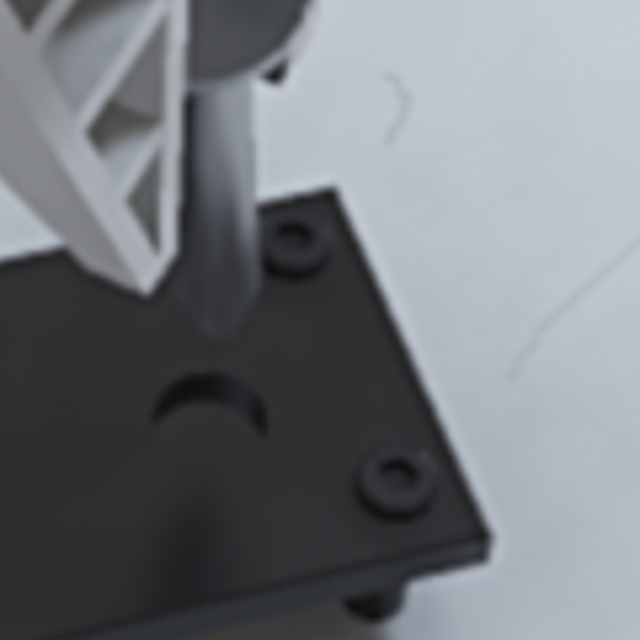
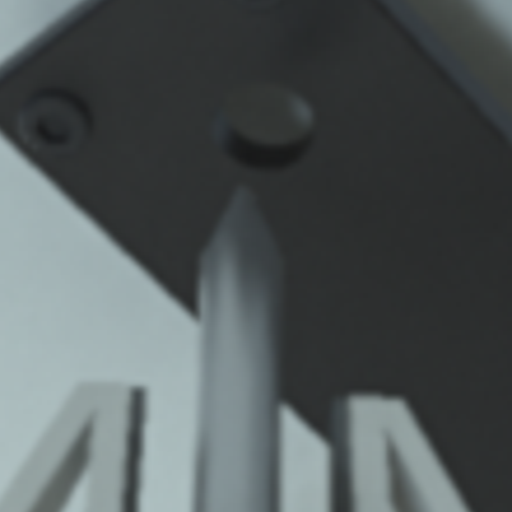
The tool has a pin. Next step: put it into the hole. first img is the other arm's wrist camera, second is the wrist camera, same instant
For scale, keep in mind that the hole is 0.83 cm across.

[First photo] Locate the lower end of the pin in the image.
(219, 343)

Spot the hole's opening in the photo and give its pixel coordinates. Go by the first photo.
(210, 418)

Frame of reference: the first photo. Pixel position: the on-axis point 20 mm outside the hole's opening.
(231, 248)

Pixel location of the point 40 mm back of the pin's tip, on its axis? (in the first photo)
(199, 8)

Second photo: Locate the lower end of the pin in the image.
(243, 191)

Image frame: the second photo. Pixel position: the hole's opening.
(262, 127)

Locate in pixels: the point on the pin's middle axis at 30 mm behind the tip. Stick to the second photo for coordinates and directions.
(237, 467)

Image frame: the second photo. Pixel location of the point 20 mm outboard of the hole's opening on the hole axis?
(221, 275)

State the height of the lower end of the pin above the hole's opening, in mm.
9 mm

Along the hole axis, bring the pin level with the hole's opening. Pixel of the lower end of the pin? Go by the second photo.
(261, 127)

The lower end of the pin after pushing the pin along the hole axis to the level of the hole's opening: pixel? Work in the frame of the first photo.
(210, 417)

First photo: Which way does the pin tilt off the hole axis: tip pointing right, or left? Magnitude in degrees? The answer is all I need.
right, 5°

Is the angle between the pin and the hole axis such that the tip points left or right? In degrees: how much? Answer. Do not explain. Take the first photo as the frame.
right, 5°

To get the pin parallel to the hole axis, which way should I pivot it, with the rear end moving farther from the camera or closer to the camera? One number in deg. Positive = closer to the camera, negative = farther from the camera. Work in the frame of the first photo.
-7
